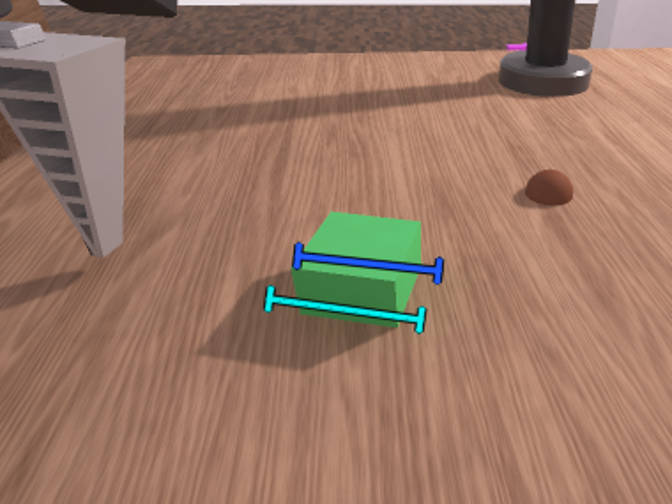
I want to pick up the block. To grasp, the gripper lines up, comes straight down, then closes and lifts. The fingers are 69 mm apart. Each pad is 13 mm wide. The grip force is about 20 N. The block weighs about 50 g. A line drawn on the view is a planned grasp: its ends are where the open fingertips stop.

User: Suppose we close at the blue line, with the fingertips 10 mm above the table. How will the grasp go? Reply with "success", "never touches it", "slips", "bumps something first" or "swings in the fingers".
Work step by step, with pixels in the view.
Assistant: Open fingertips: [297, 255] and [438, 270]
Way in: clear.
The fingers overlap it by 16 mm from their tips.
Width at the pads: 45 mm
Once gripped, the pads press on it head-on.
Weight: about 50 g
Center of mass: [362, 266], 7 mm horizontally from the middle of where it's gripped
The pads can hold that.
Answer: success
